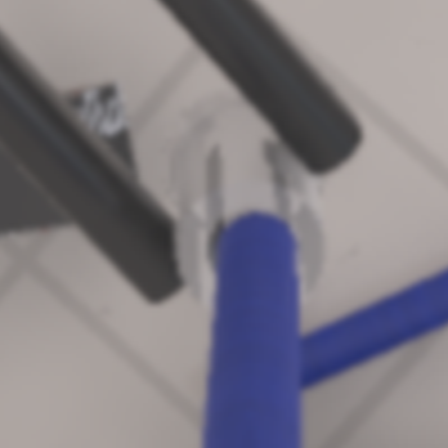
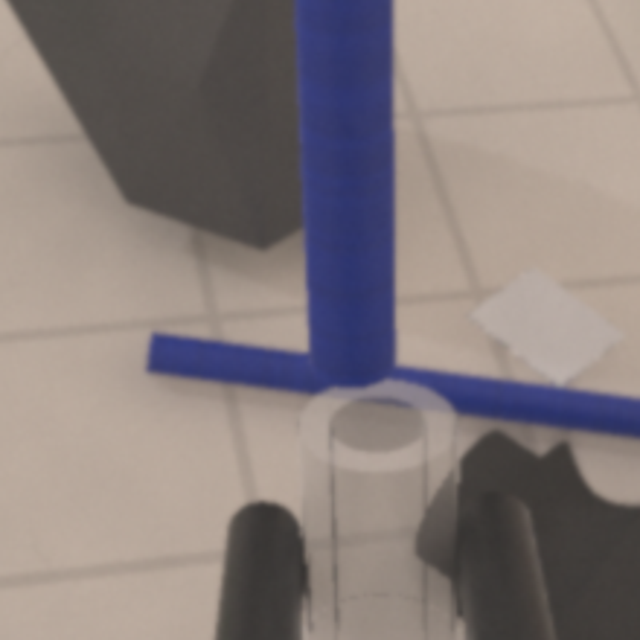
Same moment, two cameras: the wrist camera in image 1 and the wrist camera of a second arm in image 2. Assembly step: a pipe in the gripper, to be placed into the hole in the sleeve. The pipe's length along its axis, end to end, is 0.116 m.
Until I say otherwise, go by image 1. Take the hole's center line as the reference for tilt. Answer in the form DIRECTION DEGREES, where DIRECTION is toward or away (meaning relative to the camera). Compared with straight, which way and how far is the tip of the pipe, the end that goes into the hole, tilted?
away 3
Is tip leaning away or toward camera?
away
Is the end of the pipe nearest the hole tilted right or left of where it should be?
right
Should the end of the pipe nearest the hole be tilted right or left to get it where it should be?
left
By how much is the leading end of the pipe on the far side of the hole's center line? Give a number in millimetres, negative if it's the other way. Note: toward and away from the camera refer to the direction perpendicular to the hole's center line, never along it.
-2.8
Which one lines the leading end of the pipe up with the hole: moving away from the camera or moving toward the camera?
away
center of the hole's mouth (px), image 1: [251, 251]
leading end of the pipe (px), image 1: [258, 250]
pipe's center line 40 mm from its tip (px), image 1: [253, 391]
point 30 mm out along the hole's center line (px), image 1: [260, 363]
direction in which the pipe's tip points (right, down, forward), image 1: [0.05, -0.24, 0.97]
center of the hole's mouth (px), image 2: [377, 423]
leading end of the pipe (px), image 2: [352, 362]
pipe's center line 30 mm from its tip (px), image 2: [345, 56]
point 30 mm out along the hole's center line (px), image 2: [372, 126]
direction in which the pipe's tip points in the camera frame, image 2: [0.03, 0.86, 0.51]
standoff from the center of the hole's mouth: 8.0 mm
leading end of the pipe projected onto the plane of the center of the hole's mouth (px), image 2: [354, 436]
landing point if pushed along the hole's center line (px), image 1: [255, 223]
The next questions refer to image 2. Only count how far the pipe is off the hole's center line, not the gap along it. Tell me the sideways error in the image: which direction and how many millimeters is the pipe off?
Left, 2.1 mm
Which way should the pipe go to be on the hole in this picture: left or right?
right
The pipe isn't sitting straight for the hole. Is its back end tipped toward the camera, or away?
Toward
